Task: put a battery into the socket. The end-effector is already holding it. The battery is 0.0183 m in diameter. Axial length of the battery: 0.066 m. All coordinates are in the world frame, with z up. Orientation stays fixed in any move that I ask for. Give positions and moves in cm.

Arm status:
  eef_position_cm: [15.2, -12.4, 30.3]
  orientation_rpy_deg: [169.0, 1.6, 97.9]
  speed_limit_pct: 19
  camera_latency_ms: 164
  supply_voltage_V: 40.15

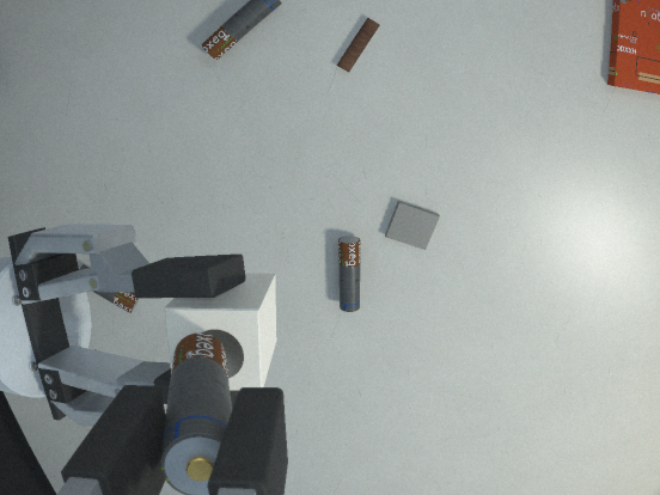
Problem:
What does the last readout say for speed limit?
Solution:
19%
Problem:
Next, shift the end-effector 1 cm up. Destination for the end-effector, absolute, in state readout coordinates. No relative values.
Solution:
[15.2, -12.4, 31.3]
